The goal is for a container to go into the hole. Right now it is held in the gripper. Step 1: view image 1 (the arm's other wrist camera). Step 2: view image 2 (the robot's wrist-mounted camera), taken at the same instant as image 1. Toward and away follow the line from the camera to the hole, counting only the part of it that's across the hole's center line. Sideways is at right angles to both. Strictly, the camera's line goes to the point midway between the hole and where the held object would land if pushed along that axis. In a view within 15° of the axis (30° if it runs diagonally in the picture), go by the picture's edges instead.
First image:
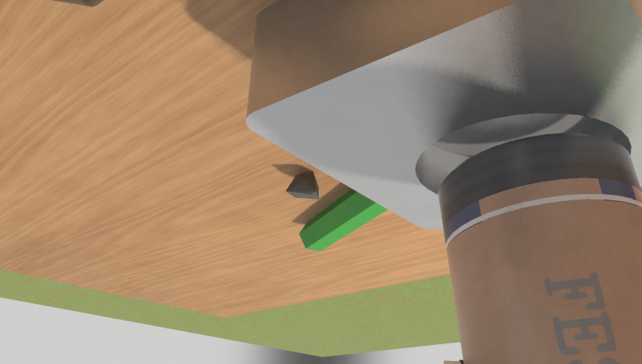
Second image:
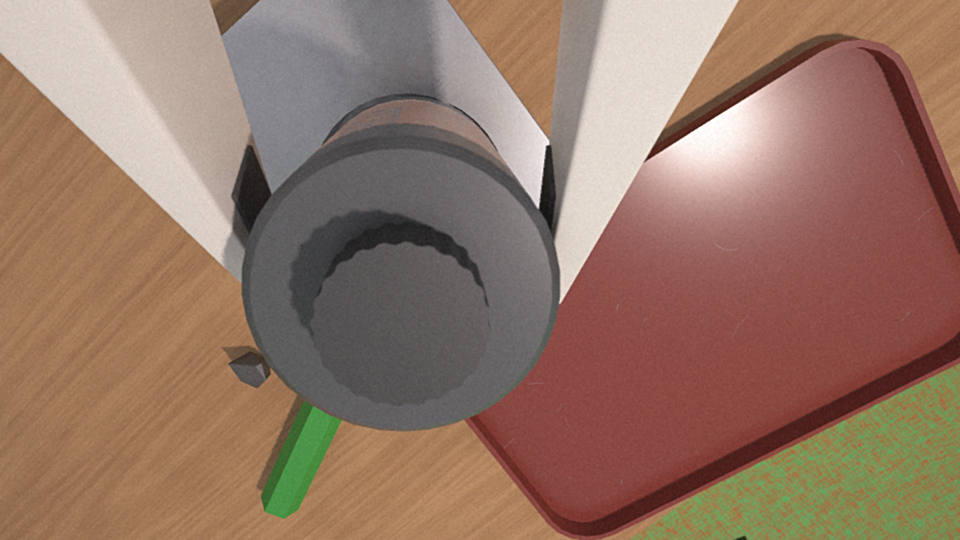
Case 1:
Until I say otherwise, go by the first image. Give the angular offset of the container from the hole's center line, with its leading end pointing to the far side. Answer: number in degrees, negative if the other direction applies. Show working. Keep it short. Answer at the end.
If it were straight, the container would be seen about 66° from end-on
It's seen about 66° from end-on
Its tail end leans 66 - 66 = 0°
So: 0
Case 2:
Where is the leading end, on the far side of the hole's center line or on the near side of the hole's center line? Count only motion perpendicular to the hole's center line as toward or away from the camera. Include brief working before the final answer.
The first image: leading end at x=529, y=177, hole at x=518, y=166
The second image: leading end at x=413, y=186, hole at x=410, y=194
Let g be the gap along the axis, d the offset away from the first image's camera, and s the offset to the right in the first image
s ≈ 3.0 mm
In the first image it looks 3.9 mm out along the axis: 0.9 g + 0.43 d = 3.9
In the second image it looks 0.0 mm across the axis (right is positive): 0.69 d + 0.73 s = 0.0
Solving: g = 5.8 mm, d = -3.2 mm
So: Near side
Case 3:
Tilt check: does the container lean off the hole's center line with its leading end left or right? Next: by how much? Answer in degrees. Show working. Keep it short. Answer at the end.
Leading end at x=529, y=177
50 mm back along its center line: x=567, y=341
If it were straight, that would be at x=549, y=342
The difference has a component of 17.7 px right
At about 3.91 px/mm, that's 17.7 / 3.91 = 4.5 mm
Its tail end leans asin(4.5 / 50) = 5° that way, so its leading end points left
So: 5° left
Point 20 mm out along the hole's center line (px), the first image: x=524, y=224
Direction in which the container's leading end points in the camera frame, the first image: [-0.05, -0.89, 0.45]
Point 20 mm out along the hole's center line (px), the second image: x=403, y=210
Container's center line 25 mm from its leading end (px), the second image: x=412, y=204
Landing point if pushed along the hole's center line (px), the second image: x=415, y=182
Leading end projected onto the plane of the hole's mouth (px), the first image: x=527, y=160
